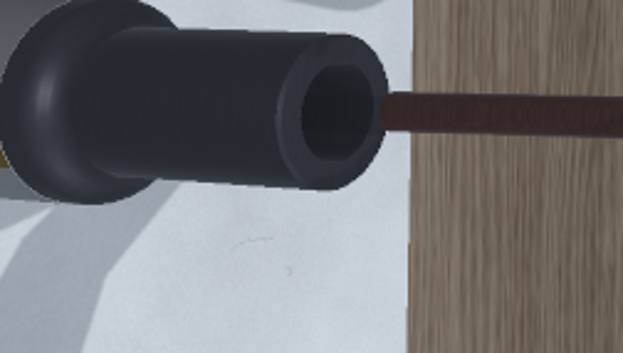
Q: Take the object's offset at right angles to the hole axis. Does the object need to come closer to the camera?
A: No.
